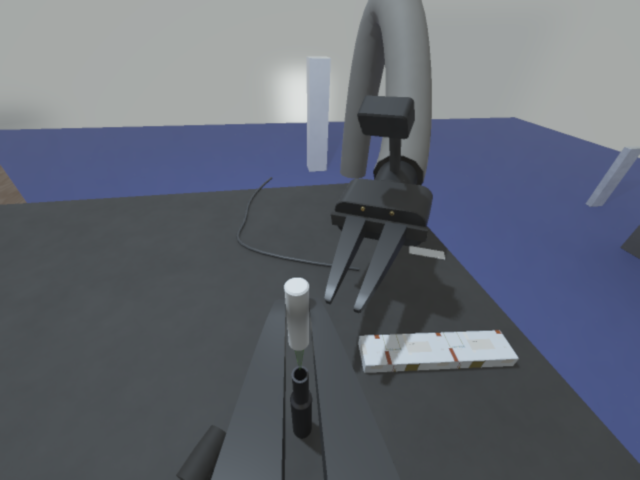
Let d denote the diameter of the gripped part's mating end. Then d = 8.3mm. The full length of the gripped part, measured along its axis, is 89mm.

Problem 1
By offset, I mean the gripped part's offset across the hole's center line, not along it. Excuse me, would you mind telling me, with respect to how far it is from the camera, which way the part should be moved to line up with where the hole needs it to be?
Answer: Nearer the camera

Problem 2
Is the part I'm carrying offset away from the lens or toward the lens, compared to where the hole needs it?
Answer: It's offset away from the lens.
